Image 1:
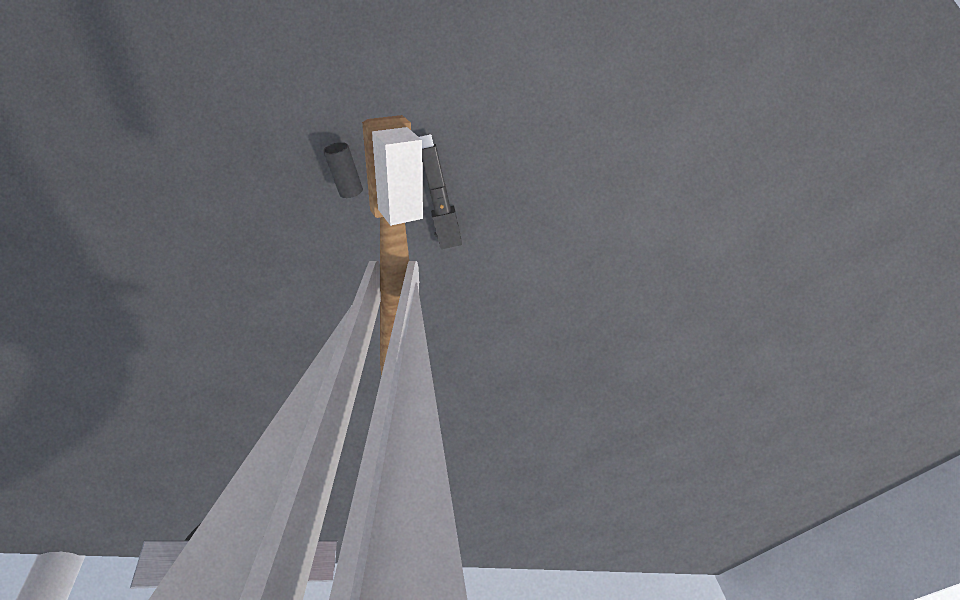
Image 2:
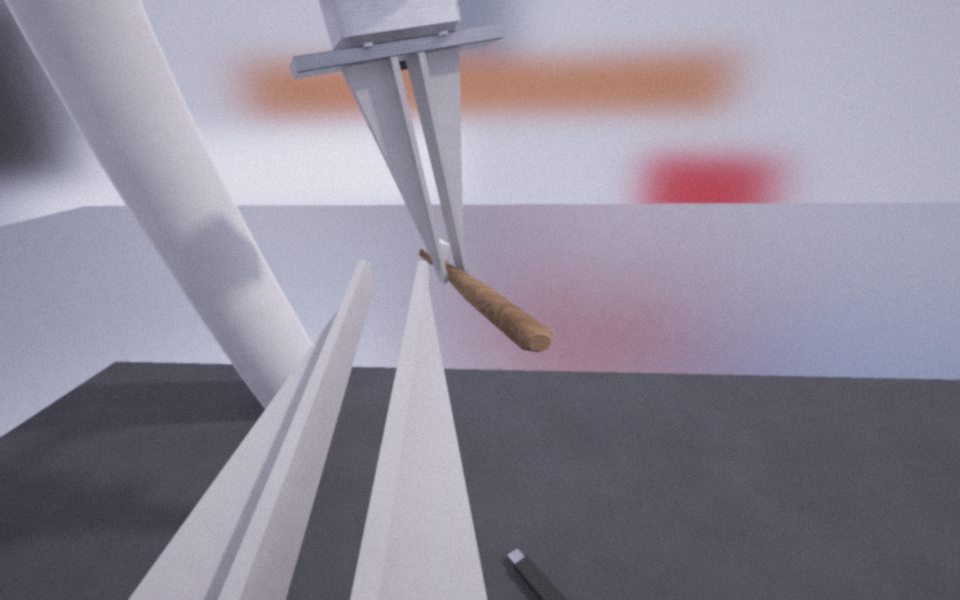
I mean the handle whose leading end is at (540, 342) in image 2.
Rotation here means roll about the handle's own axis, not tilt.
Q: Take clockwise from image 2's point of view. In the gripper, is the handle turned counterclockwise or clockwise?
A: Clockwise

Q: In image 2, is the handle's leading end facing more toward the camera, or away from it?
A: Toward

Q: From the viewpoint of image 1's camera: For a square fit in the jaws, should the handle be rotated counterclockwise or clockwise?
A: Clockwise

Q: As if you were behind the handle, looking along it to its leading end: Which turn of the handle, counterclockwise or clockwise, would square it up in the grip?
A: Clockwise

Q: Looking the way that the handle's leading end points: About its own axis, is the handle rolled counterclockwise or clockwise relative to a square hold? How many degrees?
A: 29° counterclockwise
